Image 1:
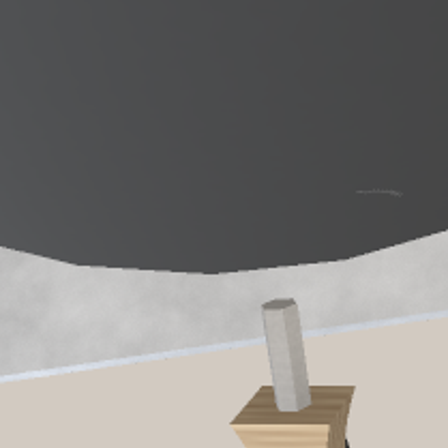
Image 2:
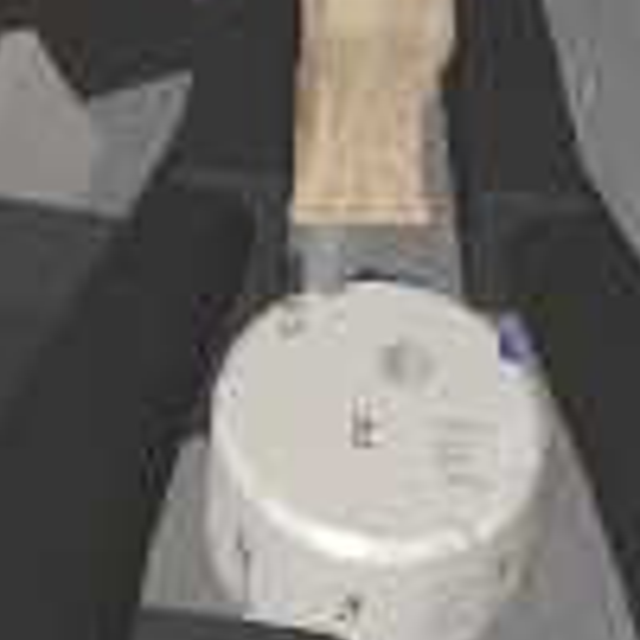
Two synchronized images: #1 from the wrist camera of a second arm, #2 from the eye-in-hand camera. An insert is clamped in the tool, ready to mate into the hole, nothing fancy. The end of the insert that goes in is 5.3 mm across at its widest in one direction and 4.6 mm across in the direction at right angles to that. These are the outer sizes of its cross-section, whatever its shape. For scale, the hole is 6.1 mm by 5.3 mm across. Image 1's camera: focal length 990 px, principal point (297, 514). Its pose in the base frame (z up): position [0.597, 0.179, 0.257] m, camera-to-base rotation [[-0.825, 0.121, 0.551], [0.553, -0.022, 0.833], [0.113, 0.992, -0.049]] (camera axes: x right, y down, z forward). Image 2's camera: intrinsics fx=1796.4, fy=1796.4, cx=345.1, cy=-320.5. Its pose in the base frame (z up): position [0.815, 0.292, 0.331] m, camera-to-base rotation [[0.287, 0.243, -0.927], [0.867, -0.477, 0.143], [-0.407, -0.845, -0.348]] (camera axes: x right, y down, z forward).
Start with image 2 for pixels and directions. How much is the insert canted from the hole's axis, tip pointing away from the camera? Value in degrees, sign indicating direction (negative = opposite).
-1
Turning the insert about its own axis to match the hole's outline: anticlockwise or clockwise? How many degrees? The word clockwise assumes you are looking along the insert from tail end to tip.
Can't tell exactly from this view: probably between 30° clockwise and 1° clockwise. A closer look or another angle would help.
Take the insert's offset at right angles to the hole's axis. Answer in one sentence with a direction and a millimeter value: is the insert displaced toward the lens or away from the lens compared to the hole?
It is displaced 2 mm toward the lens.
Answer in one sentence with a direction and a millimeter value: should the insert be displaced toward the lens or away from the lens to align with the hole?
It should be displaced 2 mm away from the lens.
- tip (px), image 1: (278, 304)
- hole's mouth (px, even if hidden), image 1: (289, 193)
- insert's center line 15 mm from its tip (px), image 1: (294, 407)
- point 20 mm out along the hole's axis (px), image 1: (306, 337)
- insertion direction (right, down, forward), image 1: [-0.12, -0.89, -0.45]
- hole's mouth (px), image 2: (406, 362)
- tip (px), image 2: (326, 278)
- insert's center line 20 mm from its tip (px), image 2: (353, 120)
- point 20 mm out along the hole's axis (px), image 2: (426, 217)
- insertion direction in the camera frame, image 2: [-0.08, 0.87, 0.48]
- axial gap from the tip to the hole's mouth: 0.013 m
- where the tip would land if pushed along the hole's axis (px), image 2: (316, 367)
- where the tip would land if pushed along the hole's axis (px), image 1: (266, 207)
